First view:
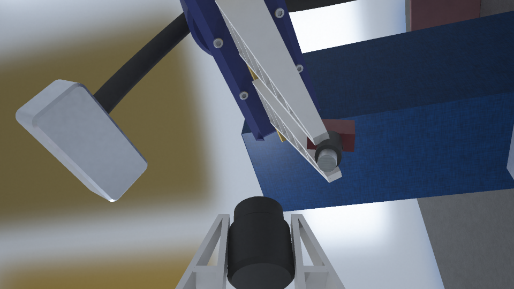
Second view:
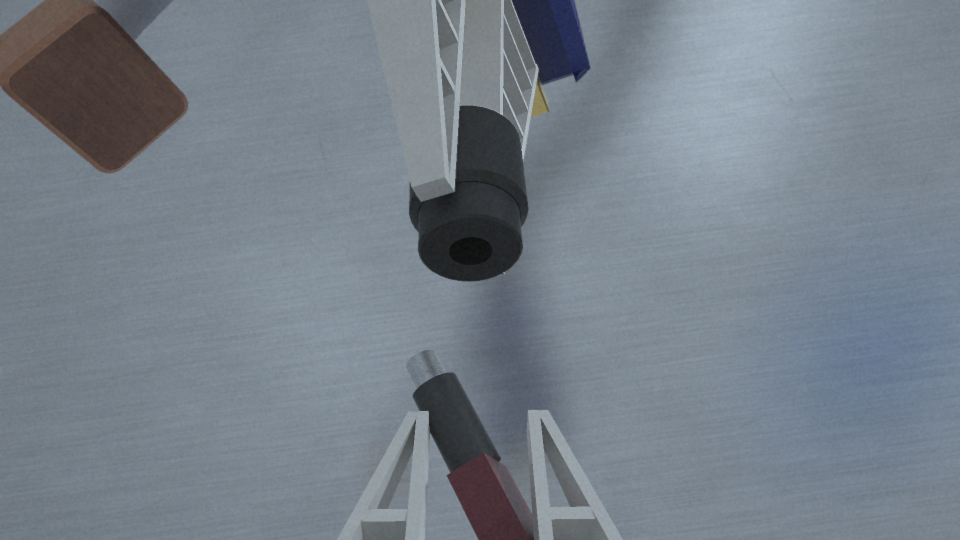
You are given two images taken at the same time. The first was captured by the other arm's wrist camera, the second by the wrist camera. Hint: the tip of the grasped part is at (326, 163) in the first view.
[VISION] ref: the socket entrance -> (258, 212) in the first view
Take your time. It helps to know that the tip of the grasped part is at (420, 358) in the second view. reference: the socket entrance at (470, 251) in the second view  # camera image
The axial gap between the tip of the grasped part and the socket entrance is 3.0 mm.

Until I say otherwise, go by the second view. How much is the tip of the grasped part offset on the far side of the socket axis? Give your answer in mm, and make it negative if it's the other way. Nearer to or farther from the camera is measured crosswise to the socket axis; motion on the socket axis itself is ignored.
26.1
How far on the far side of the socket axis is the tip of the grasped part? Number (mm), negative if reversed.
26.1
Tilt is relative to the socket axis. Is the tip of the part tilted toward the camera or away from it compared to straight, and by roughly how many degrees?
Toward the camera, 6°
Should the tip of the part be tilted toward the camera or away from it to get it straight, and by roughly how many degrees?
Away from the camera, 6°
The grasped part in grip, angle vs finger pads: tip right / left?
left
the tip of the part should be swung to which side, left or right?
right
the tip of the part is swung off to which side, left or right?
left
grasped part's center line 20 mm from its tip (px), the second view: (472, 458)
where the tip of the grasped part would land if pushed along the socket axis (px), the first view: (328, 170)
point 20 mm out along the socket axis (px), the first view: (256, 169)
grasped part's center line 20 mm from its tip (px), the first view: (330, 143)
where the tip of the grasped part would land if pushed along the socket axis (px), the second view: (420, 344)
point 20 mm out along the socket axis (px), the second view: (476, 366)
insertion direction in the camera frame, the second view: [-0.05, -0.78, 0.62]
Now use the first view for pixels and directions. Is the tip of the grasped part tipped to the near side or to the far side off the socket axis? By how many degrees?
24° to the near side
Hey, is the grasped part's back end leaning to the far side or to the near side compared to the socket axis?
far side
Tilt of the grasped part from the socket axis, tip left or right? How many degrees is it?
12° left
